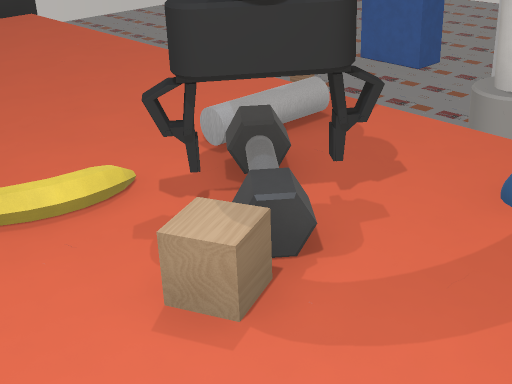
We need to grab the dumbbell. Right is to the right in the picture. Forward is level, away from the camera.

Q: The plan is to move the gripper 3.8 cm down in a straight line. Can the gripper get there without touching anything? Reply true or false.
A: false
